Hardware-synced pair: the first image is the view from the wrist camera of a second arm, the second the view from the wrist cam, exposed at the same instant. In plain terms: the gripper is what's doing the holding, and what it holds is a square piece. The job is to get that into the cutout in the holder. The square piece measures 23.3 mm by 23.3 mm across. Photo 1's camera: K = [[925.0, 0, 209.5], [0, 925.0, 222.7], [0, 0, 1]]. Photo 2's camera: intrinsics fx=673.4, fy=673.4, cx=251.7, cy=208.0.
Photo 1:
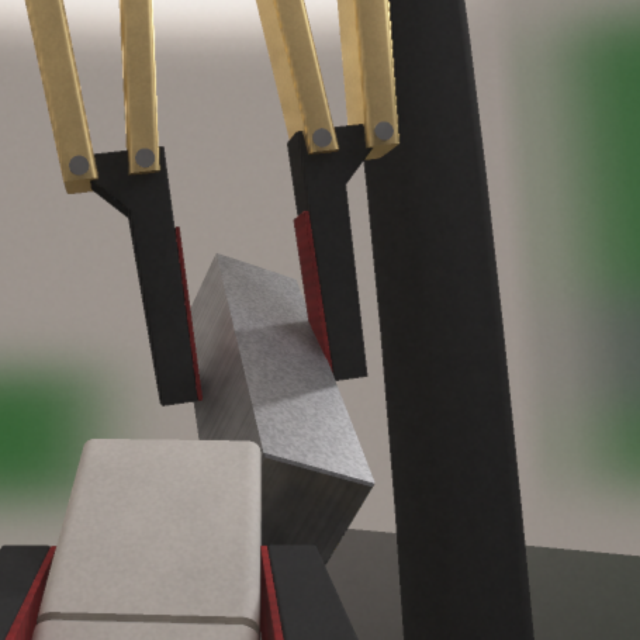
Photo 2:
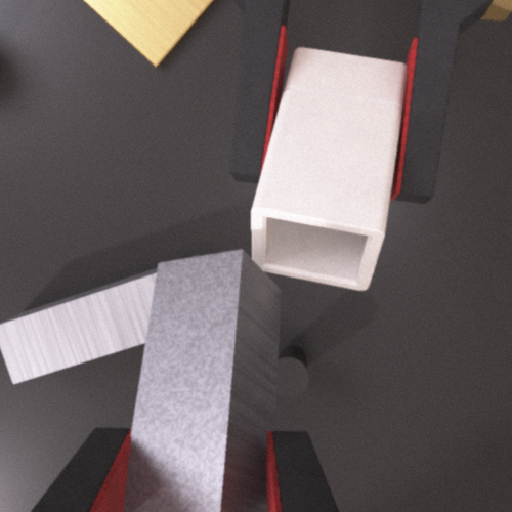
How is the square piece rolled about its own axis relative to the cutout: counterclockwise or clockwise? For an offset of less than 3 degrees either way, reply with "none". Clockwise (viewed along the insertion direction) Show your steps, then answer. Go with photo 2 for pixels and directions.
Across its tip, its midline runs from x=183, y=280 to x=261, y=269
Matched to the cutout, that would run from x=178, y=272 to x=265, y=277
So it's rolled about 24° counterclockwise
Answer: Counterclockwise
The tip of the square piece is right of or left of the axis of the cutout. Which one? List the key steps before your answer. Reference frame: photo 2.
Tip at x=221, y=275, cutout at x=312, y=252
Gap along the axis ≈ 6.8 mm
Pushed straight in, it lands at x=227, y=252
Its miss has a component of 82.6 px left
Scale that way ≈ 3.97 px/mm
Offset = 82.6 / 3.97 = 20.8 mm
Answer: Left
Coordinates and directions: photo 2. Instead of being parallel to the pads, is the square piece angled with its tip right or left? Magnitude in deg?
Right, 3 degrees
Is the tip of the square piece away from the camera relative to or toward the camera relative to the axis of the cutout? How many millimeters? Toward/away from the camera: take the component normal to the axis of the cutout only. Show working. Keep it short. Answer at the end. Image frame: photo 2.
Photo 2: tip at x=221, y=275, cutout at x=312, y=252
Photo 1: tip at x=294, y=516, cutout at x=174, y=506
Let g be the gap along the axis, d the offset away from photo 2's camera, and s the offset to the right in photo 2
s ≈ -20.8 mm
In photo 2 it looks 10.3 mm out along the axis: 0.87 g + 0.48 d + 0.03 s = 10.3
In photo 1 it looks 0.8 mm out along the axis: 0.69 g - 0.71 d - 0.17 s = 0.8
Solving: g = 6.8 mm, d = 10.5 mm
Answer: Away, 10.5 mm
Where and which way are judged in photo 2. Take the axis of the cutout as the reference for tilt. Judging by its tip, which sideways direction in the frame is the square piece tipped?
Left
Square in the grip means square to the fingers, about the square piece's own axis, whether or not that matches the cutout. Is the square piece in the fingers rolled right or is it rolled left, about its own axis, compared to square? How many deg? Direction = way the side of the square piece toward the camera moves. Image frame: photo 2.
Left, 26 degrees
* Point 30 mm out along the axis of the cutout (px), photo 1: x=187, y=404
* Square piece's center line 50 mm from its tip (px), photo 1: x=255, y=367
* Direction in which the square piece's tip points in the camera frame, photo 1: [0.10, 0.42, -0.90]
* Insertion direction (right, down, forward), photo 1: [-0.05, 0.44, -0.90]
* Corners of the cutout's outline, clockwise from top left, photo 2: x=265, y=218, x=367, y=237, x=355, y=284, x=264, y=266
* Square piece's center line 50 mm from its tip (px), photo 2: x=200, y=484
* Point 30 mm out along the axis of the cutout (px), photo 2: x=289, y=368
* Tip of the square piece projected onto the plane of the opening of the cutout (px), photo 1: x=295, y=543
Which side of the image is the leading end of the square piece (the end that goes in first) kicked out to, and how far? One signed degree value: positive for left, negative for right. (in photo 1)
-9°
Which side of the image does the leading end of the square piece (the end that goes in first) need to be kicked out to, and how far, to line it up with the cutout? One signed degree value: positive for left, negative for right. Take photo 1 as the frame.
9°
